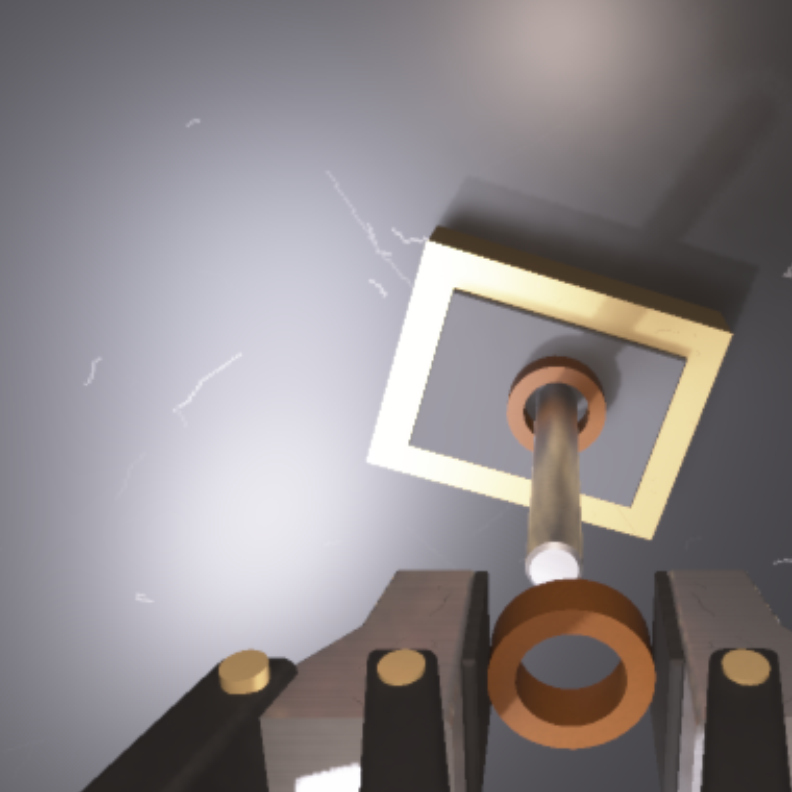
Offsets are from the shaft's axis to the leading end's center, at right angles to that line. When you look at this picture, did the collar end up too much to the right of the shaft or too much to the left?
right
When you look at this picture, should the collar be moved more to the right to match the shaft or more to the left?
left
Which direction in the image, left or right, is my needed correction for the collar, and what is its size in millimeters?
Left, 2 mm
